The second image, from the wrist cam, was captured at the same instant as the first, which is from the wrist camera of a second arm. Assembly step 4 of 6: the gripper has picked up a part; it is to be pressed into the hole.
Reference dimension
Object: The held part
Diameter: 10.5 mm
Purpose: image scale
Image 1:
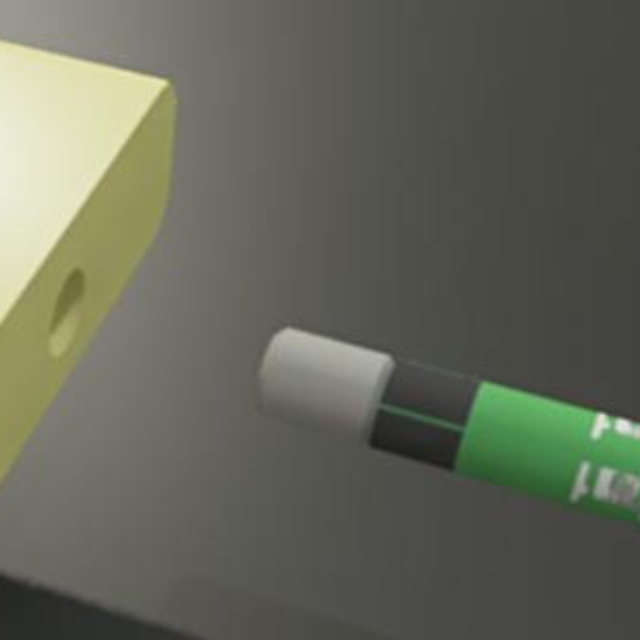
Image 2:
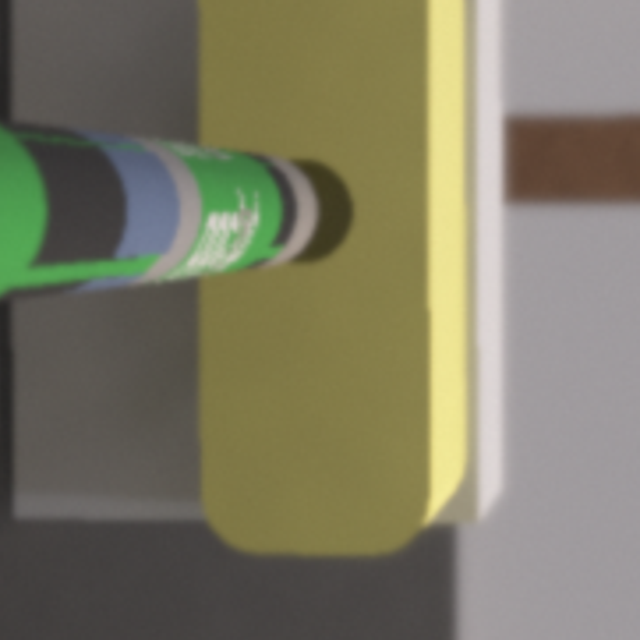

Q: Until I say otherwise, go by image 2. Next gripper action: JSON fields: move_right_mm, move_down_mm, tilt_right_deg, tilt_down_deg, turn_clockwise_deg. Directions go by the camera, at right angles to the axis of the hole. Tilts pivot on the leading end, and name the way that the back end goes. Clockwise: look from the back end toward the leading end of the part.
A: {"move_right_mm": 0.1, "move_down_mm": 0.1, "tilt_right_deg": 0, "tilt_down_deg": 0, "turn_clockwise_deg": 0}
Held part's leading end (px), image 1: x=267, y=370
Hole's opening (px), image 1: x=67, y=312
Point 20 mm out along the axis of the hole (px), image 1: x=224, y=357
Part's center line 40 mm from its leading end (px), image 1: x=615, y=469
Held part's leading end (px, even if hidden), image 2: x=262, y=210
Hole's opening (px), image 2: x=300, y=211
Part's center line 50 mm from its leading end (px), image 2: x=162, y=210
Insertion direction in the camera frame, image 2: [0.15, 0.00, 0.99]
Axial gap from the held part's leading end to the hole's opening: 2.52 cm
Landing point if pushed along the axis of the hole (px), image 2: x=299, y=210
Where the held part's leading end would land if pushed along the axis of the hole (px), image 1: x=66, y=313
